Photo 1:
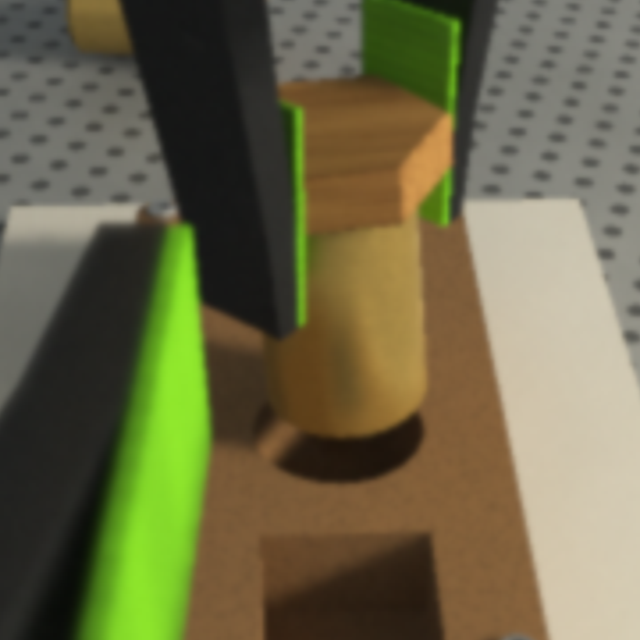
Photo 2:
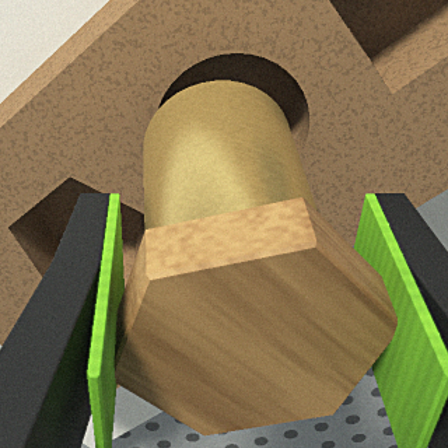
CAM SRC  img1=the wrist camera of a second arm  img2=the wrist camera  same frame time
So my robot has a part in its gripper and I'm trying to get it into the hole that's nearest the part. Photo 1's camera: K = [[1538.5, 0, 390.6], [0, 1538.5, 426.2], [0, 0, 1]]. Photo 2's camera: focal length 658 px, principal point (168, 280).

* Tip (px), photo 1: (348, 396)
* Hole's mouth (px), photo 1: (338, 428)
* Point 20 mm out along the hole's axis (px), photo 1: (339, 336)
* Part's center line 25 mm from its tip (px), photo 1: (337, 277)
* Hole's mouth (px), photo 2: (231, 129)
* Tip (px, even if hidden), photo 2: (215, 143)
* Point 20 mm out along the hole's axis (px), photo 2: (240, 181)
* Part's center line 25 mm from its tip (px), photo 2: (229, 224)
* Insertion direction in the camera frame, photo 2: [0.00, -0.63, 0.78]
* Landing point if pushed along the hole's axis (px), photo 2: (214, 132)
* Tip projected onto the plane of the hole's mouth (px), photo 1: (348, 418)

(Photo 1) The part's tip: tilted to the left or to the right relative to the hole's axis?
Right

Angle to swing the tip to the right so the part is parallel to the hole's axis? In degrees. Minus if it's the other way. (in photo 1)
-5

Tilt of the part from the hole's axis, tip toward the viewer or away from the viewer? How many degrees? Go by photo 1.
1° toward

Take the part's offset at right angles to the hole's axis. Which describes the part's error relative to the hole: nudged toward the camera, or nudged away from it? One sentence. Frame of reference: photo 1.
It's nudged away from the camera.

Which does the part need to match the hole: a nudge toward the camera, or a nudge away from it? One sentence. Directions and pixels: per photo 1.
It needs a nudge toward the camera.

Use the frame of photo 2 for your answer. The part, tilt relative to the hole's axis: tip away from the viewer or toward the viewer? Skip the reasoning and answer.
Toward

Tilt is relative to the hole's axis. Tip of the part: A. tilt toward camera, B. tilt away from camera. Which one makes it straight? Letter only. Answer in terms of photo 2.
B
